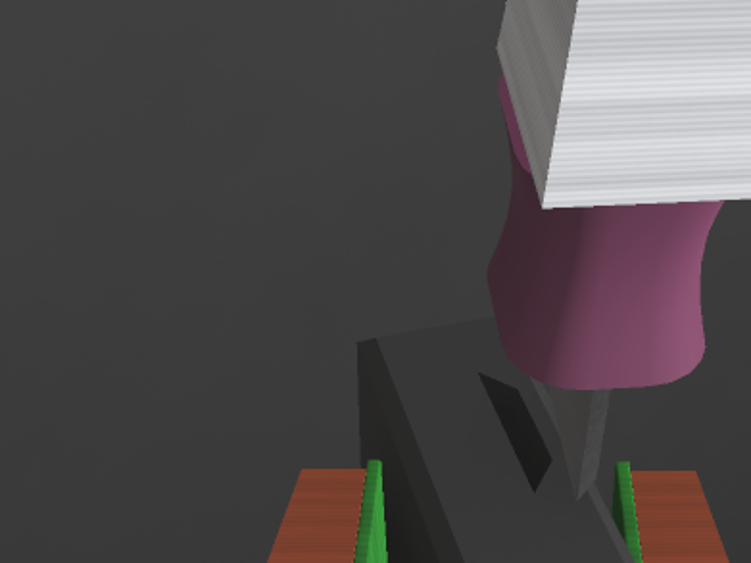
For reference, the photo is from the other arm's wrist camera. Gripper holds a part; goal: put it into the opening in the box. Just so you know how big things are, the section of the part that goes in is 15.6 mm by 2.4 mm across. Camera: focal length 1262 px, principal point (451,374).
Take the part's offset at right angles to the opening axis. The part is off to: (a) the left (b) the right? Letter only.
b
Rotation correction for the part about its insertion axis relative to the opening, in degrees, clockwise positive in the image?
-10
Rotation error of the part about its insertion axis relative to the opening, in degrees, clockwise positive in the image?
+10
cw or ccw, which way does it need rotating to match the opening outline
ccw
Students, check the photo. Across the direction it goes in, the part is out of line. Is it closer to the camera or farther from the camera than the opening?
Closer
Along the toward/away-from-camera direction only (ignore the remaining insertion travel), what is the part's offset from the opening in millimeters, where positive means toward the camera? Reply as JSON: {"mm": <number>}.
{"mm": 1.8}
